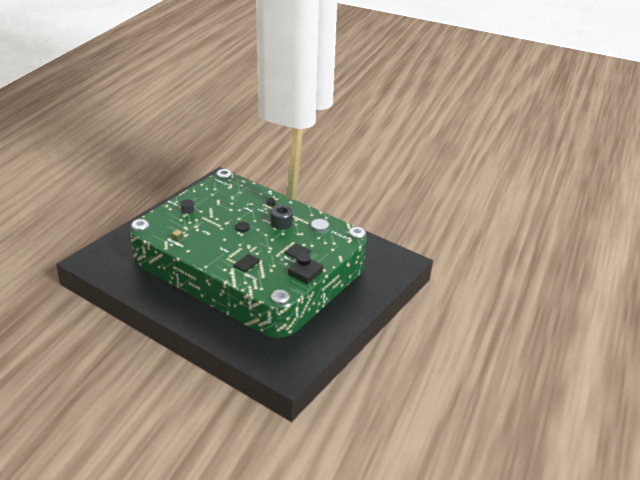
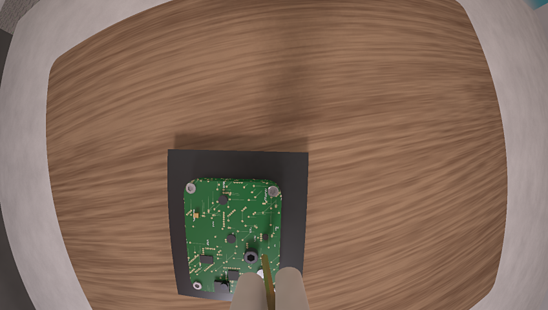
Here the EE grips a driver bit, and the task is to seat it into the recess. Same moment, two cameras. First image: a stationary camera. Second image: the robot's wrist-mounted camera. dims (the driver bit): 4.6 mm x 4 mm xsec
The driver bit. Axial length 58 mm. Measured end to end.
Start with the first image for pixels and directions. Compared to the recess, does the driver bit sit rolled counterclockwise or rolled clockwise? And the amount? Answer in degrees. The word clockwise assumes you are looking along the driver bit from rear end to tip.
Can't tell exactly from this view: somewhere between 16° clockwise and 19° counterclockwise. I'd look again from closer, or from another side.

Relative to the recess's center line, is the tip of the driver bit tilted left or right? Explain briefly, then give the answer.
Tip at [291, 197]
30 mm back along its center line: [297, 132]
If it were straight, that would be at [293, 134]
The difference has a component of 3.6 px right
At about 2.52 px/mm, that's 3.6 / 2.52 = 1.4 mm
Its rear end leans asin(1.4 / 30) = 3° that way, so its tip points left
Final answer: left

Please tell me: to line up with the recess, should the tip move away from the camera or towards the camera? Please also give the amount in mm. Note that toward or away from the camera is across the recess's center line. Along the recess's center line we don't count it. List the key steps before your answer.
The first image: tip at [291, 197], recess at [281, 210]
The second image: tip at [264, 256], recess at [250, 257]
Let g be the gap along the axis, d the offset away from the first image's camera, and s the offset to the right in the first image
s ≈ 3.7 mm
In the first image it looks 5.3 mm out along the axis: 0.83 g + 0.56 d = 5.3
In the second image it looks -1.8 mm out along the axis: 0.45 g - 0.61 d + 0.65 s = -1.8
Solving: g = 1.2 mm, d = 7.7 mm
Final answer: towards, 7.7 mm

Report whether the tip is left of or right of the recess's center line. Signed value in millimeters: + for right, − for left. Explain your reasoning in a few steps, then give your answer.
Tip at [291, 197], recess at [281, 210]
Gap along the axis ≈ 1.2 mm
Pushed straight in, it lands at [291, 200]
Its miss has a component of 8.9 px right
Scale that way ≈ 2.41 px/mm
Offset = 8.9 / 2.41 = 3.7 mm
Final answer: +3.7
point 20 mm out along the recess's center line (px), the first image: [283, 168]
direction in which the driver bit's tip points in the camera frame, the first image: [-0.10, 0.83, 0.54]
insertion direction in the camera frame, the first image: [-0.05, 0.81, 0.59]
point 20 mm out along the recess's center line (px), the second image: [248, 273]
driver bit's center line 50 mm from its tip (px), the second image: [272, 307]
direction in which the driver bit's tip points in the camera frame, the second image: [-0.11, 0.00, 0.99]
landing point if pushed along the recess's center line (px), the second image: [264, 256]

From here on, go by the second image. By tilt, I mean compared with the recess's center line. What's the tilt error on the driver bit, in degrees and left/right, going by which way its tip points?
4° left

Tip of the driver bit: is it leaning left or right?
Left.
